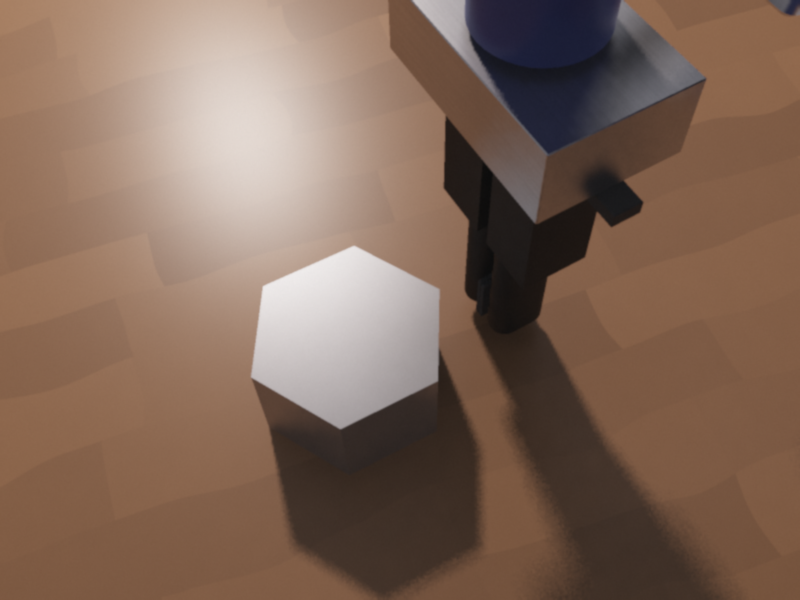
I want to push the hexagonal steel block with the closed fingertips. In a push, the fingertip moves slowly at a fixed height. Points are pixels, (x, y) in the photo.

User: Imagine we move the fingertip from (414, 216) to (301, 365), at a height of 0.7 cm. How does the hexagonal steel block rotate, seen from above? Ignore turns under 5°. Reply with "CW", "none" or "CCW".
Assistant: CCW
